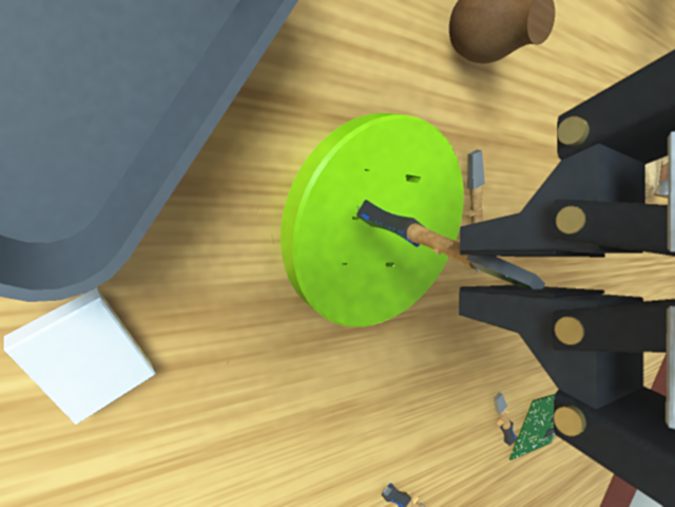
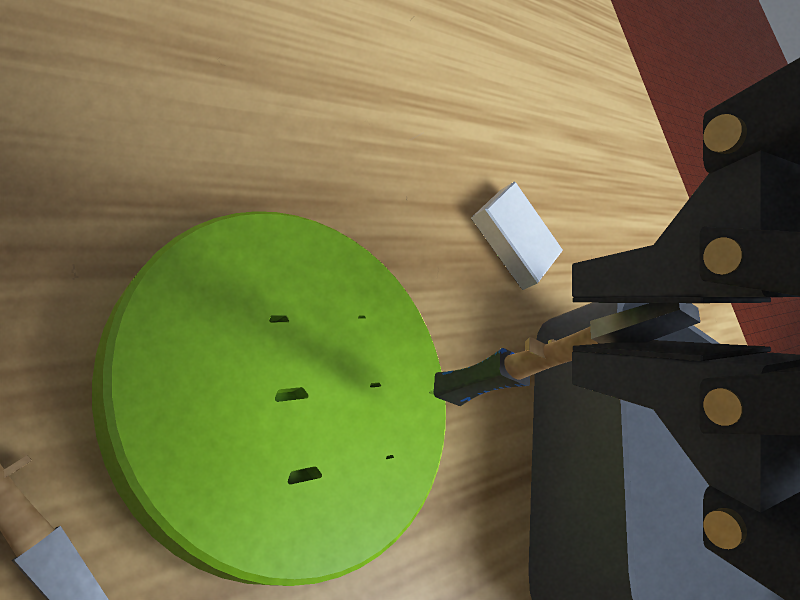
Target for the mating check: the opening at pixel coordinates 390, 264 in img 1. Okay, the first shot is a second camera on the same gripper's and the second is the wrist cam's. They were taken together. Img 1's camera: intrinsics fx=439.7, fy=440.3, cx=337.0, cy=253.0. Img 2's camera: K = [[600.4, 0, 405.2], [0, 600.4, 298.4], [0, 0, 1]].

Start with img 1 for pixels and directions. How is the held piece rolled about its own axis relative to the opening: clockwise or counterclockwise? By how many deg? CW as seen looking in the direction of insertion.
22° clockwise
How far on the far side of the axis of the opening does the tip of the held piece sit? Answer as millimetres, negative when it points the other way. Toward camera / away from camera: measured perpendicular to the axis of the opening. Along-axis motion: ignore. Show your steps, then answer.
Img 1: tip at x=360, y=209, opening at x=390, y=264
Img 2: tip at x=435, y=393, opening at x=279, y=318
Let g be the gap along the axis, d the offset away from img 1's camera, and s the offset downward in img 1
s ≈ -12.6 mm
In img 1 it looks -16.3 mm out along the axis: 0.74 g + 0.68 d + 0.03 s = -16.3
In img 2 it looks 19.1 mm out along the axis: 0.54 g - 0.59 d + 0.6 s = 19.1
Solving: g = 10.9 mm, d = -35.2 mm
Answer: -35.2
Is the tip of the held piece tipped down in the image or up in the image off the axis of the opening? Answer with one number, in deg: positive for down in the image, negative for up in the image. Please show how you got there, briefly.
Tip at x=360, y=209
50 mm back along its center line: x=492, y=265
If it were straight, that would be at x=492, y=265
The difference has a component of 0.0 px up in the image
At about 4.46 px/mm, that's 0.0 / 4.46 = 0.0 mm
Its tail end leans asin(0.0 / 50) = 0° that way
Answer: 0
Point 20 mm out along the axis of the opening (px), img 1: x=427, y=284
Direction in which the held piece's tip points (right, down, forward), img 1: [-0.56, -0.33, 0.76]
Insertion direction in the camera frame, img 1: [-0.56, -0.33, 0.76]
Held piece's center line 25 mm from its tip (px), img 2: x=516, y=366
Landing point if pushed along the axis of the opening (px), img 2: x=406, y=403
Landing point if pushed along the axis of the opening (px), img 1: x=340, y=201
